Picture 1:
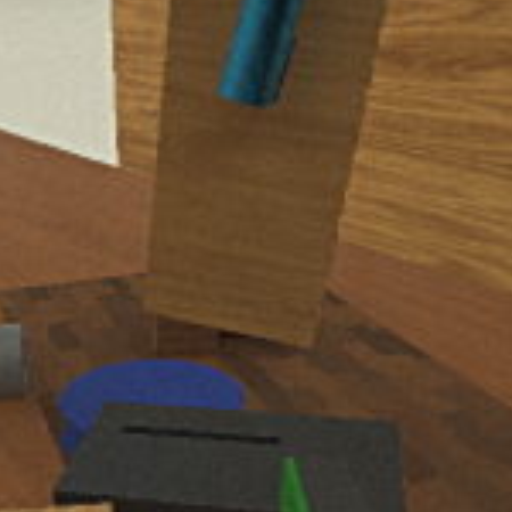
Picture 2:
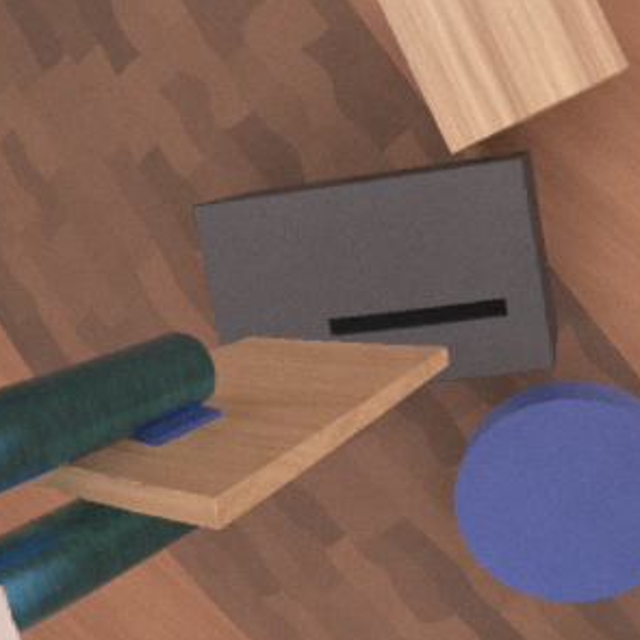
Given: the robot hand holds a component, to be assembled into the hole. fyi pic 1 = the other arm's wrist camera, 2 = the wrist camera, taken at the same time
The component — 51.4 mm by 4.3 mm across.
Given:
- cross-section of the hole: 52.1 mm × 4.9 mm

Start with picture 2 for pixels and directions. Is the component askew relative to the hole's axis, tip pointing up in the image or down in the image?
Down
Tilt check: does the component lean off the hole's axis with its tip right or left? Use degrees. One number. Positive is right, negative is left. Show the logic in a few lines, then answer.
Tip at (345, 351)
50 mm back along its center line: (235, 402)
If it were straight, that would be at (271, 428)
The difference has a component of 35.6 px left
At about 5.02 px/mm, that's 35.6 / 5.02 = 7.1 mm
Its tail end leans asin(7.1 / 50) = 8° that way, so its tip points right
Final answer: 8
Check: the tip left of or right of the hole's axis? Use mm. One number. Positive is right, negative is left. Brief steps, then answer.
Tip at (345, 351), hole at (415, 318)
Gap along the axis ≈ 38.8 mm
Pushed straight in, it lands at (382, 312)
Its miss has a component of 32.7 px left
Scale that way ≈ 3.44 px/mm
Offset = 32.7 / 3.44 = 9.5 mm
Final answer: -9.5
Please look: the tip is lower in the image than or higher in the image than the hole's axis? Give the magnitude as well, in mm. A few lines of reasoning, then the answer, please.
Tip at (345, 351), hole at (415, 318)
Gap along the axis ≈ 38.8 mm
Pushed straight in, it lands at (382, 312)
Its miss has a component of 5.1 px up in the image
Scale that way ≈ 3.4 px/mm
Offset = 5.1 / 3.4 = 1.5 mm
Final answer: 1.5 mm higher
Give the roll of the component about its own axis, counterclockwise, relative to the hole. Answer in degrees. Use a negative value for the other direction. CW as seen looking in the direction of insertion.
-7
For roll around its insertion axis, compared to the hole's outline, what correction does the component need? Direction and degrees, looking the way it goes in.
Counterclockwise 7°
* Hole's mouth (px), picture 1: (198, 434)
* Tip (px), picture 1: (227, 327)
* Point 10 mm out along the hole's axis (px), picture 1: (198, 406)
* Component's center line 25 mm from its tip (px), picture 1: (238, 248)
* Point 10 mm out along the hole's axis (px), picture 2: (408, 327)
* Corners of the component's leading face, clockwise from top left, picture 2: (252, 336), (447, 346), (448, 364), (253, 353)
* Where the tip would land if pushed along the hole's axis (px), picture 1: (225, 440)
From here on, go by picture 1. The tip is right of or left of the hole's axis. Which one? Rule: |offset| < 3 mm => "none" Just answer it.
Right
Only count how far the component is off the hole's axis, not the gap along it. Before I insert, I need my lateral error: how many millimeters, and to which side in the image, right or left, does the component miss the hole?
8.7 mm, right
